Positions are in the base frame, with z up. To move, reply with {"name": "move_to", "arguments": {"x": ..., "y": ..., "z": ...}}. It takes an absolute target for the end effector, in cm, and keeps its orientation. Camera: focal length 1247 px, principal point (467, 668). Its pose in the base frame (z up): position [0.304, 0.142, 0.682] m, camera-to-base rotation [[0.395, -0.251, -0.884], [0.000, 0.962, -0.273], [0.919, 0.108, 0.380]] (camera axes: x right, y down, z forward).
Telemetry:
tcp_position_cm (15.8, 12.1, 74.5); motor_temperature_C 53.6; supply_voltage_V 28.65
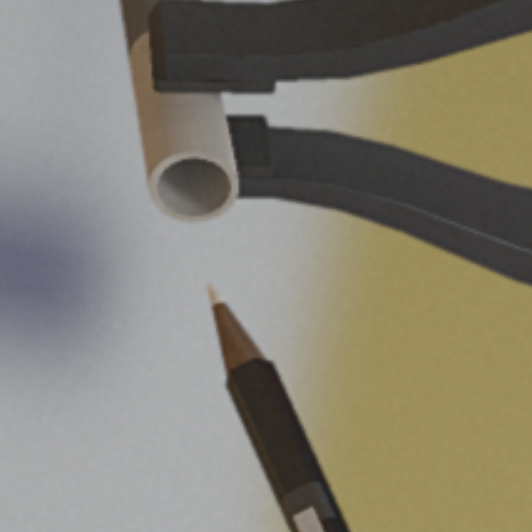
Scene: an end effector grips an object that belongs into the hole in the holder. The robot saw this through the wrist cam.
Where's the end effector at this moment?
(15.8, 12.1, 74.5)

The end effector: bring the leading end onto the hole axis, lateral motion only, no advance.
{"name": "move_to", "arguments": {"x": 15.4, "y": 12.2, "z": 74.7}}

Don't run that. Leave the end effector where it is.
{"name": "move_to", "arguments": {"x": 15.8, "y": 12.1, "z": 74.5}}
